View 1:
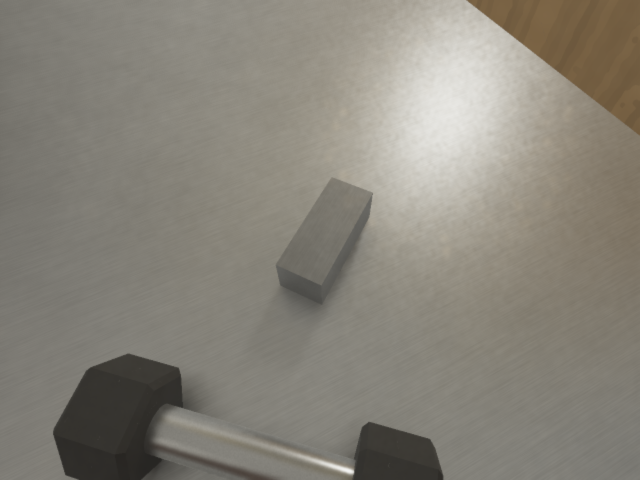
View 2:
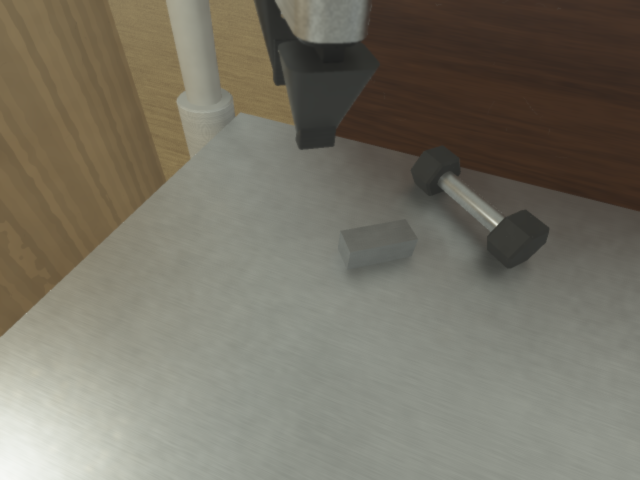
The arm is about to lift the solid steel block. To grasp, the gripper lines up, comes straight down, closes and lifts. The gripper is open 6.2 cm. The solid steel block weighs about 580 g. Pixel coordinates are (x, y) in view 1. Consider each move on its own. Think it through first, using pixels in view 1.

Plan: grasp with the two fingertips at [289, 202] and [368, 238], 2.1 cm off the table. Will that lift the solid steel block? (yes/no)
Way in: clear.
The fingers overlap it by 0.9 cm from their tips.
Width at the pads: 3.2 cm
Once gripped, the pads press on it head-on.
Weight: about 580 g
Center of mass: [326, 238], 1.0 cm horizontally from the middle of where it's gripped
The pads can hold that.
Answer: yes

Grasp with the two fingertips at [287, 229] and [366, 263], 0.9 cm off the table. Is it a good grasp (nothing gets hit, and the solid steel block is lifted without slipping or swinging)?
Way in: clear.
The fingers overlap it by 2.0 cm from their tips.
Width at the pads: 3.1 cm
Once gripped, the pads press on it head-on.
Weight: about 580 g
Center of mass: [326, 238], 0.3 cm horizontally from the middle of where it's gripped
The pads can hold that.
Answer: Yes

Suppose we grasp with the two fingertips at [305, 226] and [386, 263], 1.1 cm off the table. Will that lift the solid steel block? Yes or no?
Way in: clear.
The fingers overlap it by 1.8 cm from their tips.
Width at the pads: 3.1 cm
Once gripped, the pads press on it head-on.
Weight: about 580 g
Center of mass: [326, 238], 0.4 cm horizontally from the middle of where it's gripped
The pads can hold that.
Answer: Yes

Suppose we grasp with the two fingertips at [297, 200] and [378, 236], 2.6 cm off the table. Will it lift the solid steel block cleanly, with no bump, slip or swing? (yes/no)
Way in: clear.
The fingers overlap it by 0.4 cm from their tips.
Width at the pads: 3.2 cm
Once gripped, the pads press on it head-on.
Weight: about 580 g
Center of mass: [326, 238], 1.2 cm horizontally from the middle of where it's gripped
The pads can hold that.
Answer: yes

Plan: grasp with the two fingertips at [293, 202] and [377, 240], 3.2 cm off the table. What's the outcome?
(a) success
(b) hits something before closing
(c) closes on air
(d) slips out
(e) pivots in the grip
Way in: clear.
Between the pads: nothing. They close 0.3 cm short of it.
Answer: c

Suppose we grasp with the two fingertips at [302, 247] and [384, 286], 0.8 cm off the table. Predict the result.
Way in: a finger hits the solid steel block at [292, 240].
Answer: A finger hits the solid steel block on the way in.
